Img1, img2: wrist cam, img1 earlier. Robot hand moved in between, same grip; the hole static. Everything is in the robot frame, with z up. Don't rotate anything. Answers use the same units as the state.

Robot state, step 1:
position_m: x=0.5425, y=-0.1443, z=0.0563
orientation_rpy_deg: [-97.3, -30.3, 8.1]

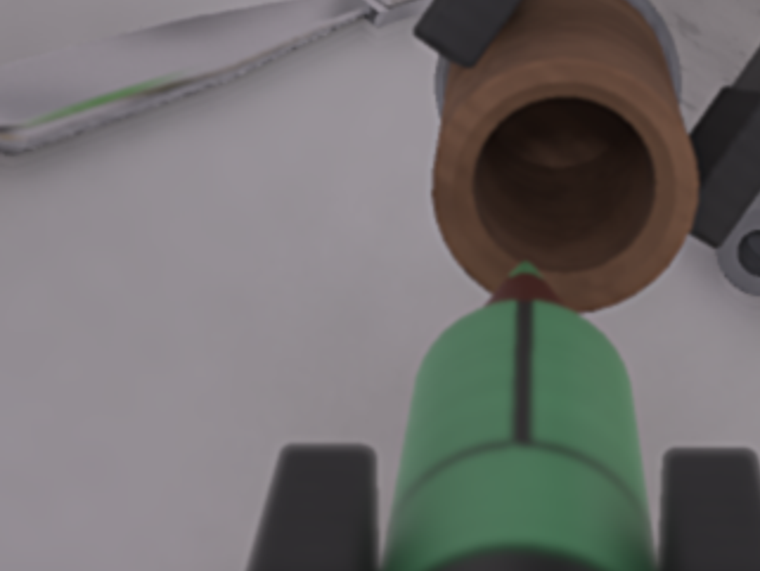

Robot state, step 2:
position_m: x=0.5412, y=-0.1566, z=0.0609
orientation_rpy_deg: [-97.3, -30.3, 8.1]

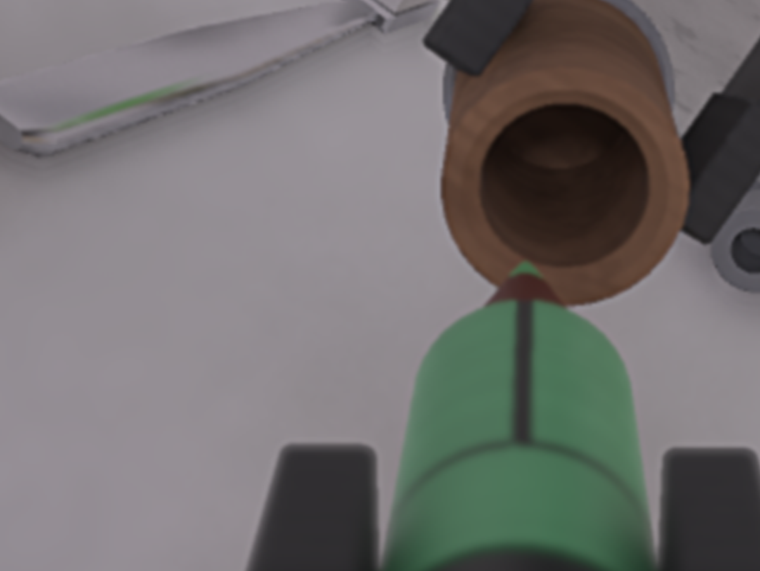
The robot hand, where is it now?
x=0.5412, y=-0.1566, z=0.0609

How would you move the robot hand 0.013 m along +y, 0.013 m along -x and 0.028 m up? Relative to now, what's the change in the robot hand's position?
x=-0.0130, y=0.0130, z=0.0280
